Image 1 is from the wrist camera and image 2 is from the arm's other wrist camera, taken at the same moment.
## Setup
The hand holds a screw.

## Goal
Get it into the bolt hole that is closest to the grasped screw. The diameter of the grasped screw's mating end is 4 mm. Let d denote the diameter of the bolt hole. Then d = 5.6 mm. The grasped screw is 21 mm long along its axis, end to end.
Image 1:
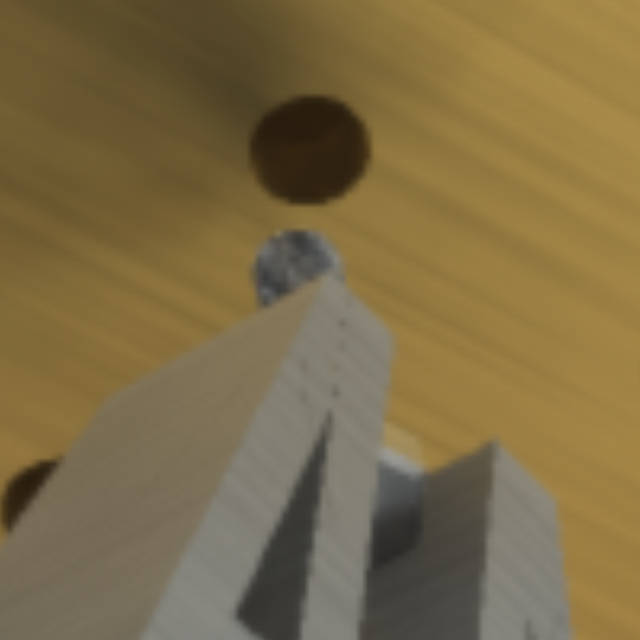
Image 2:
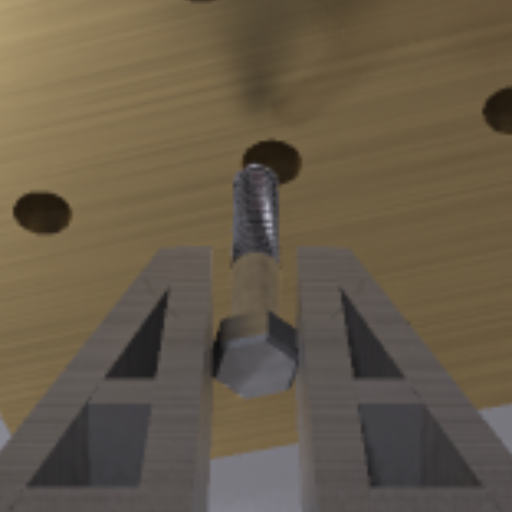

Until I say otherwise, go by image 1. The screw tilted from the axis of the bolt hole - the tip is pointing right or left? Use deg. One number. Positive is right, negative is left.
+1.4

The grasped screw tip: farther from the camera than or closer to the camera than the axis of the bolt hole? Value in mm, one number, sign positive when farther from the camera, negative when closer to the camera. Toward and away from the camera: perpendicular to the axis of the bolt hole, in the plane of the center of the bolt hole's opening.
+2.5
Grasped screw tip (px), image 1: (296, 265)
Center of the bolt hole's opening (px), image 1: (310, 151)
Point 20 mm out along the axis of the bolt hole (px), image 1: (367, 361)
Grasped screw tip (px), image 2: (255, 181)
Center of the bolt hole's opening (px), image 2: (271, 163)
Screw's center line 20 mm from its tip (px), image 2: (256, 356)
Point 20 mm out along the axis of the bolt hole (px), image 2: (270, 329)
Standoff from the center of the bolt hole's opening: 5.6 mm
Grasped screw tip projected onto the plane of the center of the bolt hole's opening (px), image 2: (256, 139)
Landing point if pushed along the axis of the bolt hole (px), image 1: (282, 209)
